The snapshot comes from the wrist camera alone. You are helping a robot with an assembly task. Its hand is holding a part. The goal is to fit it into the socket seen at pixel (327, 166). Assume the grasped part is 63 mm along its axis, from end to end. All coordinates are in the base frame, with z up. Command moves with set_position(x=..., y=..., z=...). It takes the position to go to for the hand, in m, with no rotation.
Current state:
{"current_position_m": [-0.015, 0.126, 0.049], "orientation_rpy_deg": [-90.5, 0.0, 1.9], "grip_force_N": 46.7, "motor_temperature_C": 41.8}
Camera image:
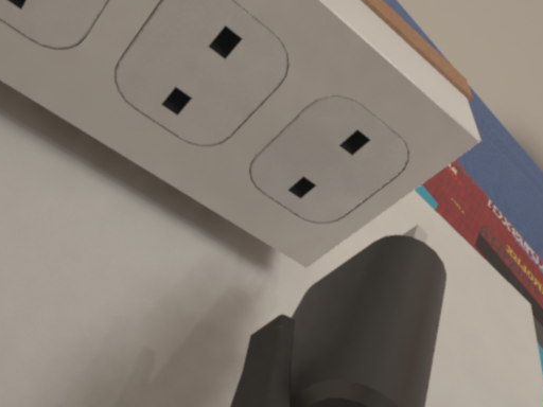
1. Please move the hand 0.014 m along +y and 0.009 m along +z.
set_position(x=-0.015, y=0.140, z=0.058)
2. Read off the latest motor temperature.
41.8 C
